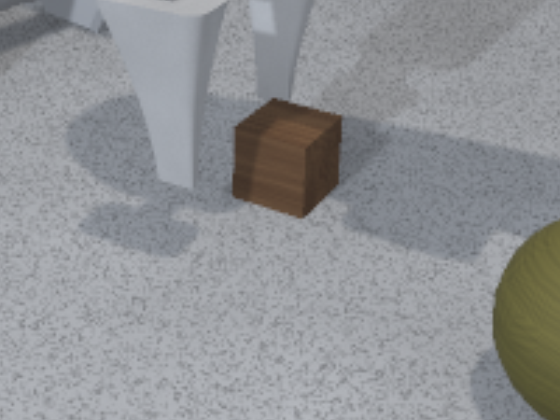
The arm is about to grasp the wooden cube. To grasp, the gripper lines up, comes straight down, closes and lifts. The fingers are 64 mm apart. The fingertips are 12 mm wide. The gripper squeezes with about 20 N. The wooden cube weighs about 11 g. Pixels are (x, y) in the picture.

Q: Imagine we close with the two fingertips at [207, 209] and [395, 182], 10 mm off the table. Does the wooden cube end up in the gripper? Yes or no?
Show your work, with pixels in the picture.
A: Way in: clear.
The fingers overlap it by 17 mm from their tips.
They meet a corner or a slope.
That's too steep for friction to hold.
Answer: No
